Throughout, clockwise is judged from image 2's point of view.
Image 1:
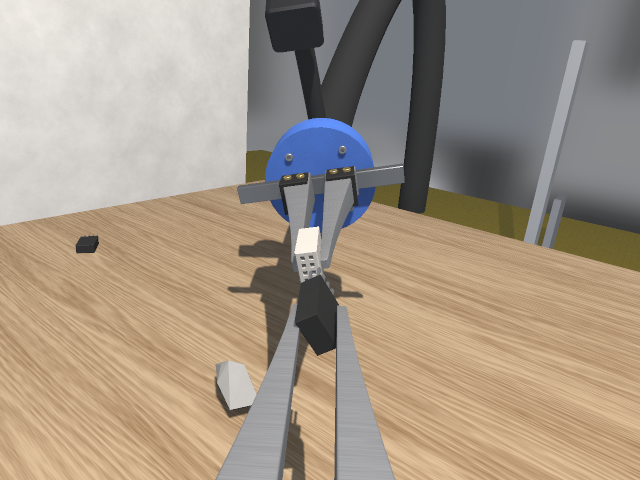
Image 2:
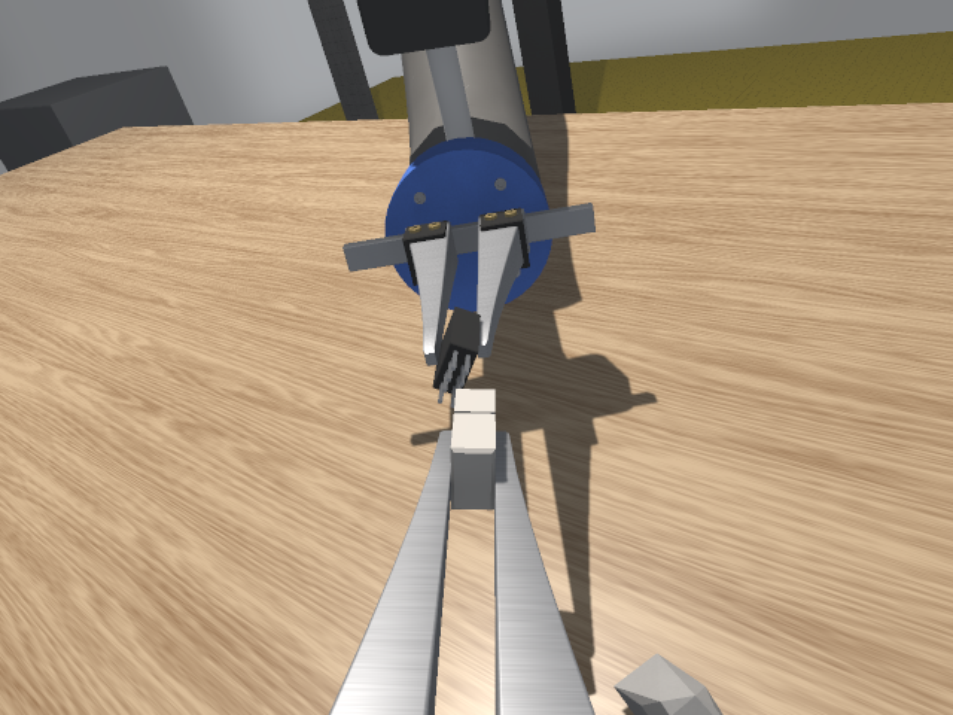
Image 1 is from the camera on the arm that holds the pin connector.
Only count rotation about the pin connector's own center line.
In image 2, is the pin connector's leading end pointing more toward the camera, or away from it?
Toward
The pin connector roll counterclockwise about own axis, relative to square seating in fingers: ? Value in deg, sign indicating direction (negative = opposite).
-30.2
